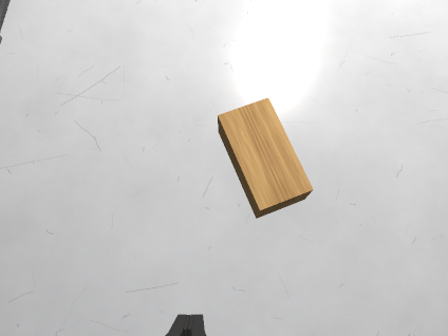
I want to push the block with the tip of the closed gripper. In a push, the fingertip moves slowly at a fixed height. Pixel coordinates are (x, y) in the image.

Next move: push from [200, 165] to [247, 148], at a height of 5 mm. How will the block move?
It slides, and turns clockwise by about 20° (seen from above).
